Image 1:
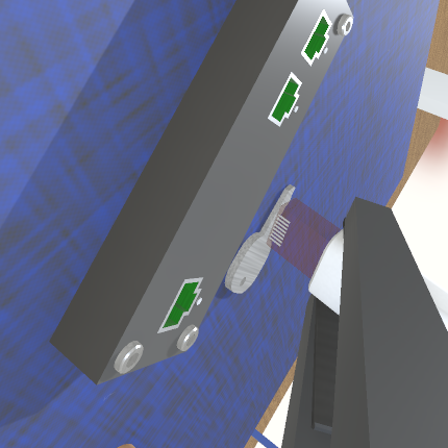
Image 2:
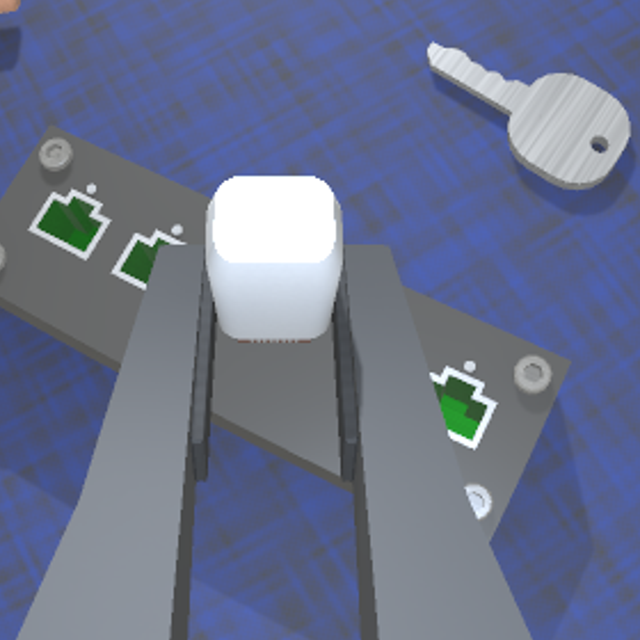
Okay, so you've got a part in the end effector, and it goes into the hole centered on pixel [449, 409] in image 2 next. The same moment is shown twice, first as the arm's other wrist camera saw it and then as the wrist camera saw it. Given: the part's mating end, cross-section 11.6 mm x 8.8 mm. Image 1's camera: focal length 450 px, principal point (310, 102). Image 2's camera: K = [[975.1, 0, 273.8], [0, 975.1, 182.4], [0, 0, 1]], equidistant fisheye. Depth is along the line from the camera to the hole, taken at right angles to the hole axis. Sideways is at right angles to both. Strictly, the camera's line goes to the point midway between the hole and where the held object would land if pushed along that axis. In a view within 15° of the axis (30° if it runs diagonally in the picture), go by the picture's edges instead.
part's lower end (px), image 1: (280, 220)
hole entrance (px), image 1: (181, 304)
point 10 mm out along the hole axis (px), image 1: (210, 325)
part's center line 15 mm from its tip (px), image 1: (328, 256)
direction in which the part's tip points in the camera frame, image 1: [-0.79, -0.46, 0.41]
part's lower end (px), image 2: (274, 323)
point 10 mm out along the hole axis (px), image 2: (453, 396)
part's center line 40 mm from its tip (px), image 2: (274, 243)
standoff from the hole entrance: 15.3 mm
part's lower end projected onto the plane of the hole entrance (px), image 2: (282, 349)
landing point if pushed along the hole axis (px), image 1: (232, 193)
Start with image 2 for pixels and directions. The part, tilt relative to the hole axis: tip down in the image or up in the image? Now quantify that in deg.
up, 3.3°
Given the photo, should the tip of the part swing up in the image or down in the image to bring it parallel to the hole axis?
down
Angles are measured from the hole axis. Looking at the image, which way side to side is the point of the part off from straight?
Left
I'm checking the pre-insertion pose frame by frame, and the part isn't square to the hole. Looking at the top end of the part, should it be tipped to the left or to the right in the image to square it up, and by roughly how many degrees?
To the left, about 5.7°
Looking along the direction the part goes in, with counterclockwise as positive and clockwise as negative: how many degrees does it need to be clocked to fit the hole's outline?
-28.0°
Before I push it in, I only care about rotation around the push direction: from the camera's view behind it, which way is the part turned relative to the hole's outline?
Counterclockwise
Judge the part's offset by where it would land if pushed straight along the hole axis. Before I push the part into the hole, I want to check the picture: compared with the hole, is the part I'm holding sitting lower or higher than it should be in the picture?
higher
